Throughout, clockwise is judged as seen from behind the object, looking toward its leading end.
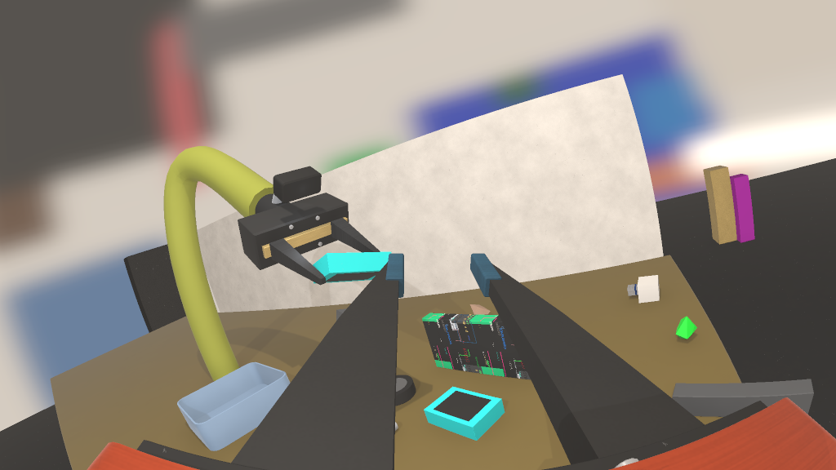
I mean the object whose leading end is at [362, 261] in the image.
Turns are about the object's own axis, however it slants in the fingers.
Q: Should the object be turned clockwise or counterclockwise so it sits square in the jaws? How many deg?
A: clockwise, 19.3 degrees
